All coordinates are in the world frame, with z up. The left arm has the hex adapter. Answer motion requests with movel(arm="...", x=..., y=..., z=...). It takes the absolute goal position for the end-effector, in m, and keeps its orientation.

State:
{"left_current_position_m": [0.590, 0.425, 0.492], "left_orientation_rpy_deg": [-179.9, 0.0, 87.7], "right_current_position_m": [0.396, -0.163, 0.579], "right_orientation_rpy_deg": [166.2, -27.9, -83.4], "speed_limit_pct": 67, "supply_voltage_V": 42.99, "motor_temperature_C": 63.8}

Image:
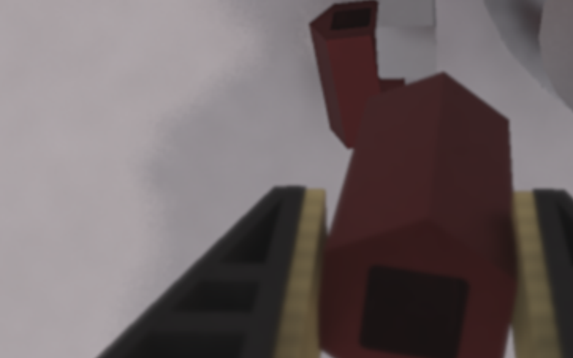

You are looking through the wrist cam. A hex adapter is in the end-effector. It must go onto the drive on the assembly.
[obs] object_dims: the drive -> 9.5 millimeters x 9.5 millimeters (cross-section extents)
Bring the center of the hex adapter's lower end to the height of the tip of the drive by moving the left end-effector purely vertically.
movel(arm="left", x=0.590, y=0.425, z=0.468)
